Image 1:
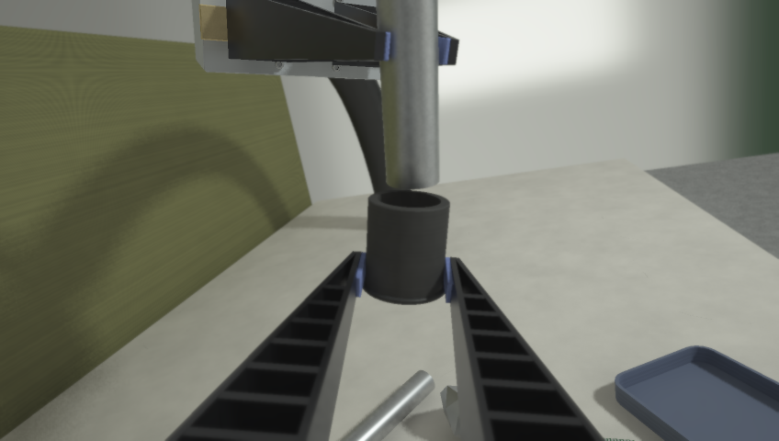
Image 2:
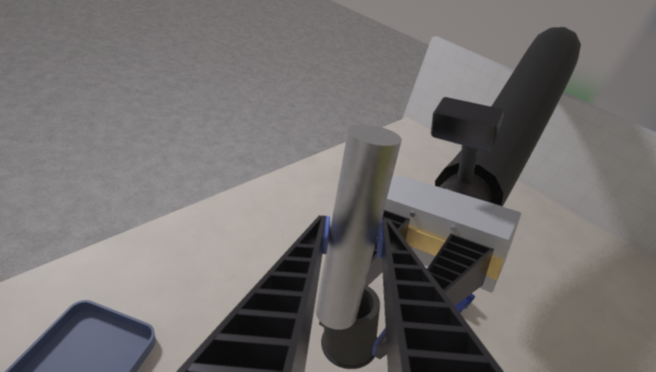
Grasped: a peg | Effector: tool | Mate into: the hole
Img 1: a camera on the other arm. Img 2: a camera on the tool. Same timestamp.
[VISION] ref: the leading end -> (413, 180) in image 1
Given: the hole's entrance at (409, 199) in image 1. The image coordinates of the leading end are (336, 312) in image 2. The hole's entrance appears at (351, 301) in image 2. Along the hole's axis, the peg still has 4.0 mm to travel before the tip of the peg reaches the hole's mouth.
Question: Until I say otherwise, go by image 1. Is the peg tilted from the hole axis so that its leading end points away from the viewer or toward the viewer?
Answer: away
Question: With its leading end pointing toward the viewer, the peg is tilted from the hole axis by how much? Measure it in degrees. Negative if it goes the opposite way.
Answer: -6
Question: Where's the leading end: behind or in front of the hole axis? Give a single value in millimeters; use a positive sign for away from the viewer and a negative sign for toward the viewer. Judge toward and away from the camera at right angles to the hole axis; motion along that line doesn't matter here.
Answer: +13.7
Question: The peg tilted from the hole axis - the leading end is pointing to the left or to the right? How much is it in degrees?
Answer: 5° right
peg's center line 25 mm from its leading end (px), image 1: (410, 116)
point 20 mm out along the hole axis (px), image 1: (412, 143)
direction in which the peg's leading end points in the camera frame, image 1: [0.05, 0.92, 0.39]
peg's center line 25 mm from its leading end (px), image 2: (344, 274)
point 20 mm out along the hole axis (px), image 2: (353, 273)
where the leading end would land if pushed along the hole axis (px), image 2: (335, 317)
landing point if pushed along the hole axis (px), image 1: (412, 190)
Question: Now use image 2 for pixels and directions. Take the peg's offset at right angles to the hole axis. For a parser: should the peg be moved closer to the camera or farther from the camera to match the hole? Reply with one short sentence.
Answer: It should be moved farther from the camera.
